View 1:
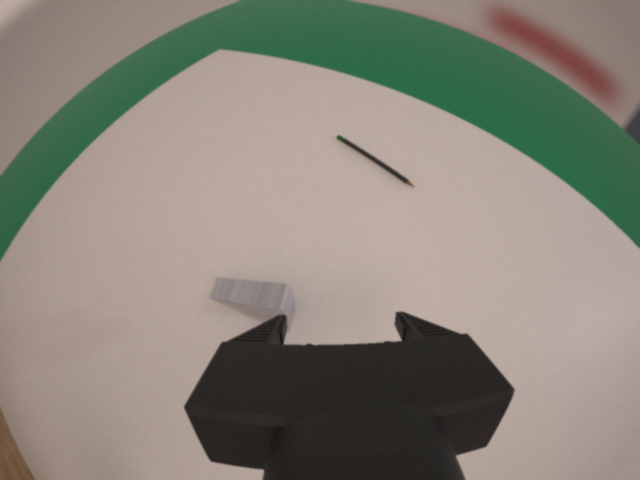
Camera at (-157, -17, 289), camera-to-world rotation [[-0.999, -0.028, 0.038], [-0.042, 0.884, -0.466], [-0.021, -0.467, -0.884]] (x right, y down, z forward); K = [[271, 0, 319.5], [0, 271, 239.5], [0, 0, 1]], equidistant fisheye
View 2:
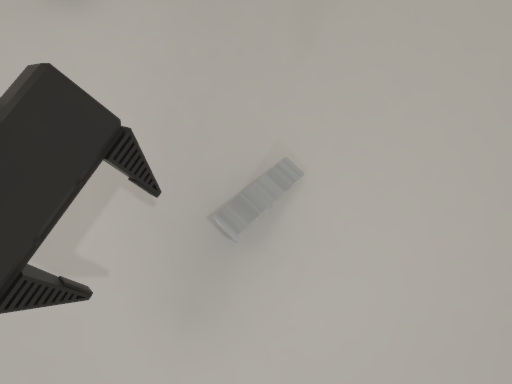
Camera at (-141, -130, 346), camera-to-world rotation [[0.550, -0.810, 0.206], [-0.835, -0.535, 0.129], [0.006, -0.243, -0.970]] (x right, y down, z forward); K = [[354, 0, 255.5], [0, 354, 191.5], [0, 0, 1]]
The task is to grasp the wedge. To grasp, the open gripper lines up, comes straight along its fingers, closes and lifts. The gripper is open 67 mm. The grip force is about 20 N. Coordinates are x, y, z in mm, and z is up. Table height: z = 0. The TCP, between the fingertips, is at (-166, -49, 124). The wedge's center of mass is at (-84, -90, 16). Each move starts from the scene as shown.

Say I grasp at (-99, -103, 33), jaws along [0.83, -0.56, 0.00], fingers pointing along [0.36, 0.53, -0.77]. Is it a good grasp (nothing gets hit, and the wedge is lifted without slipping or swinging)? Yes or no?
No

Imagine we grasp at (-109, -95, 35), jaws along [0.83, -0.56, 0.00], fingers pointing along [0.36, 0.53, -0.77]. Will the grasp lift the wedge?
No

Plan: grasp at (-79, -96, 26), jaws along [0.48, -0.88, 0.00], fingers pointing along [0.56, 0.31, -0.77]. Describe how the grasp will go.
A finger hits the wedge on the way in.
